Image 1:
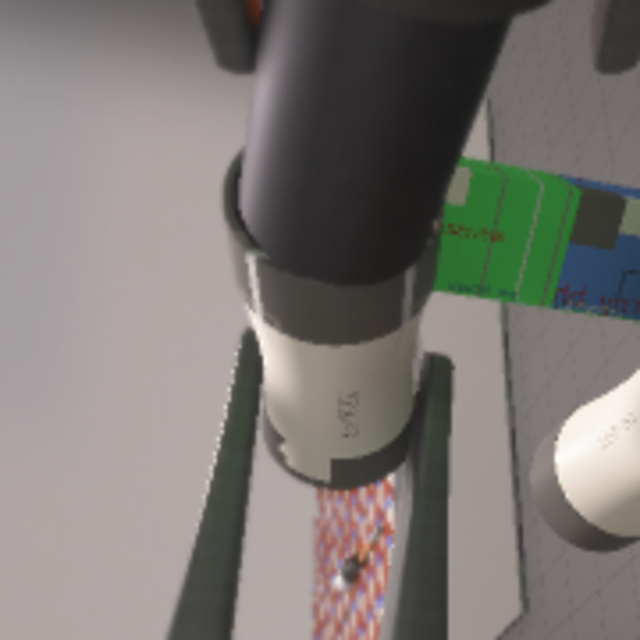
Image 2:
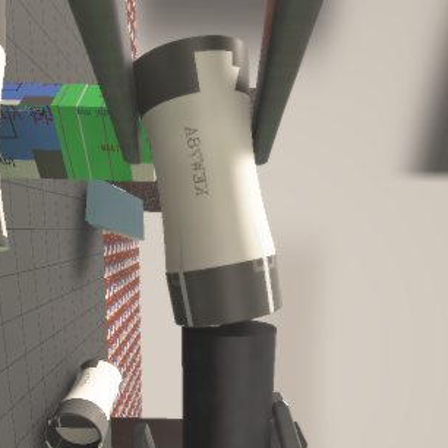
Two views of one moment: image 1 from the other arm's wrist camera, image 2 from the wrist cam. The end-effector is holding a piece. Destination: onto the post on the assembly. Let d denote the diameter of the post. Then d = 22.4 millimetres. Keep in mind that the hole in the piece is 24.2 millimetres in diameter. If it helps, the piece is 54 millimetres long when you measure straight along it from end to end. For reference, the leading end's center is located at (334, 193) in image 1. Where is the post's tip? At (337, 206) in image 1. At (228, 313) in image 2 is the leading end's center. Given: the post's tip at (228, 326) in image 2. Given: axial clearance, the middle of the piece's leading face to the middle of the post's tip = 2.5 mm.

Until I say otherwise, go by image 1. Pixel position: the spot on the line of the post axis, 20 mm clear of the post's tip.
(312, 307)
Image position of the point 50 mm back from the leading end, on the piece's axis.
(340, 407)
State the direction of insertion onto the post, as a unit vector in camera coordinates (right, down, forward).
[0.24, -0.42, -0.88]
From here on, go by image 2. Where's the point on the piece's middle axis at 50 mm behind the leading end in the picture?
(191, 88)
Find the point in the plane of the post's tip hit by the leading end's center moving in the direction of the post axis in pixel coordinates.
(228, 323)
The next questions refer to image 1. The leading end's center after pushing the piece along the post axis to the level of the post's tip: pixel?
(337, 178)
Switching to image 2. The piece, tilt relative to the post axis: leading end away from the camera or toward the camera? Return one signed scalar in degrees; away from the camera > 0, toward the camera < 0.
1
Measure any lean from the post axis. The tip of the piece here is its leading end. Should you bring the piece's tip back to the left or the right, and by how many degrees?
The left, 10°
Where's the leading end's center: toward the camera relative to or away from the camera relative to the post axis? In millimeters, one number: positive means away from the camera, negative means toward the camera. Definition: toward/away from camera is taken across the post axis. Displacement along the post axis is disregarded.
4.1
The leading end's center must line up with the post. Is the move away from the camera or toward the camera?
Toward
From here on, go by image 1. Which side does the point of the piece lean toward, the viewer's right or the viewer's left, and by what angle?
The viewer's left, 10°
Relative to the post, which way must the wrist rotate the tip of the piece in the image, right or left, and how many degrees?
Right, 10 degrees
